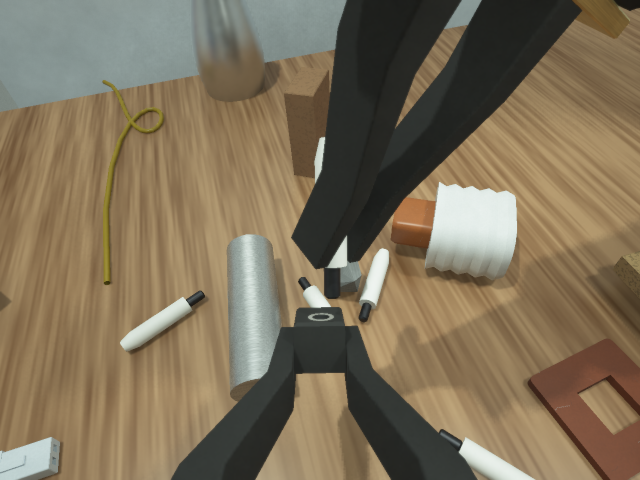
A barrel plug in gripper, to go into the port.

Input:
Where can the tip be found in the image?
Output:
(332, 297)

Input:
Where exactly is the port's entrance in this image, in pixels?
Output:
(320, 317)

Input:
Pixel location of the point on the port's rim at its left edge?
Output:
(312, 317)

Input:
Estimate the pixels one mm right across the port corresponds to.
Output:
2.9

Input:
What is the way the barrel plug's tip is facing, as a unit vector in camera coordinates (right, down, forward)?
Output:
[0.02, 0.99, 0.11]

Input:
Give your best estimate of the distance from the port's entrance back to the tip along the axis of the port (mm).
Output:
7.7 mm

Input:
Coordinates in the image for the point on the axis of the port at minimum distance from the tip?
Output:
(320, 295)

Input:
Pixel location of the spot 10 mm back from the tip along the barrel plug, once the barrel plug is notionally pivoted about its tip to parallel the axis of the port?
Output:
(331, 268)

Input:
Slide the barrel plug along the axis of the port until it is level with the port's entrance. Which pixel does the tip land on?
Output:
(332, 320)

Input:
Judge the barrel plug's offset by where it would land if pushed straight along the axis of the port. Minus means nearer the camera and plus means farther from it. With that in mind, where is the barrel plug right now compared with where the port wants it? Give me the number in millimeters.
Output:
-3.7 mm

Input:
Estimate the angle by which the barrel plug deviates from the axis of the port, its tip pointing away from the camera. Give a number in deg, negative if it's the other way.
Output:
0
